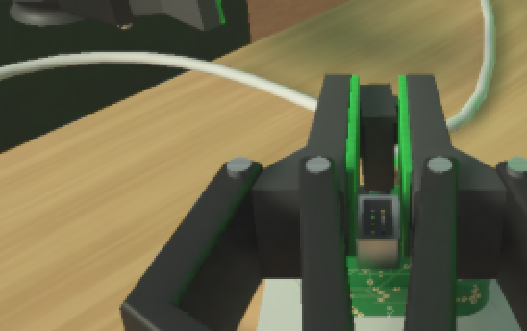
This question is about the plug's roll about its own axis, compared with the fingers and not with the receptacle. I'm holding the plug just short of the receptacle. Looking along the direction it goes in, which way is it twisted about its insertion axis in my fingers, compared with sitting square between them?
Counterclockwise
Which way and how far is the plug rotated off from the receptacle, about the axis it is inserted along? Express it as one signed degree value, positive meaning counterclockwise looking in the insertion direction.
+5°
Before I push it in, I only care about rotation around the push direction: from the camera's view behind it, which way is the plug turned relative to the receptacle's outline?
Counterclockwise
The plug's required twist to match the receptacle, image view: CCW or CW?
CW
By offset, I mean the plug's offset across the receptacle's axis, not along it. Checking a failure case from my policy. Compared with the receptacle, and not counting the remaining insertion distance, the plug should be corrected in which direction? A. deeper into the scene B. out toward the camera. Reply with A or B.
B
